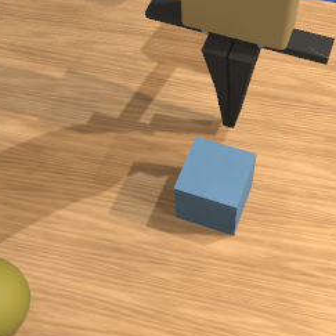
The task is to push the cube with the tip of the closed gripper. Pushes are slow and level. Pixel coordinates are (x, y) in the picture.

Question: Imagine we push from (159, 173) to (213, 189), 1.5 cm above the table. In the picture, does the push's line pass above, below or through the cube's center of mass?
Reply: Through it

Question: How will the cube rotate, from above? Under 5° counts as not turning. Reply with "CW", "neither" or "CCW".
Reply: neither
